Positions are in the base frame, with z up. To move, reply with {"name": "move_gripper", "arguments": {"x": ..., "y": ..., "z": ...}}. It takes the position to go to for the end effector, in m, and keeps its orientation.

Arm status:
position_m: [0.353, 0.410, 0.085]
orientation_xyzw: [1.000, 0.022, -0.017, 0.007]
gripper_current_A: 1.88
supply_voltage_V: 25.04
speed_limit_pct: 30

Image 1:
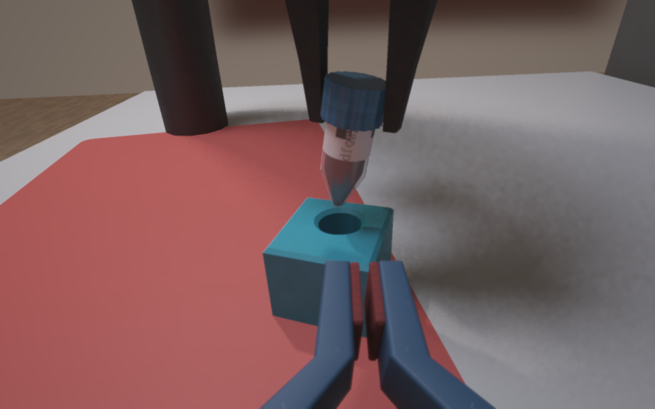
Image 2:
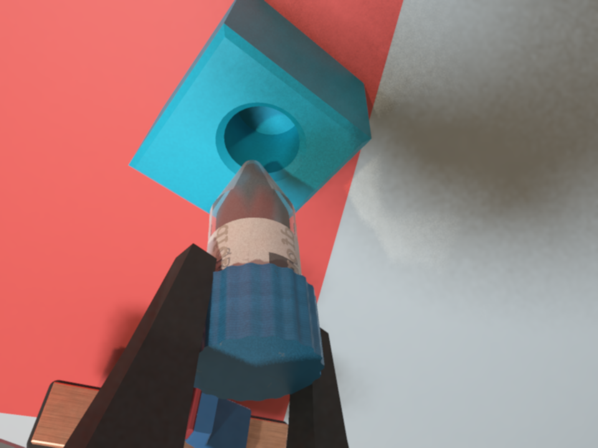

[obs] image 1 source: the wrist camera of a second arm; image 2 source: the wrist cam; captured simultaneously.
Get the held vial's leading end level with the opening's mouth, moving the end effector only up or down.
{"name": "move_gripper", "arguments": {"x": 0.353, "y": 0.410, "z": 0.076}}
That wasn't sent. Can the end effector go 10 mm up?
{"name": "move_gripper", "arguments": {"x": 0.353, "y": 0.410, "z": 0.095}}
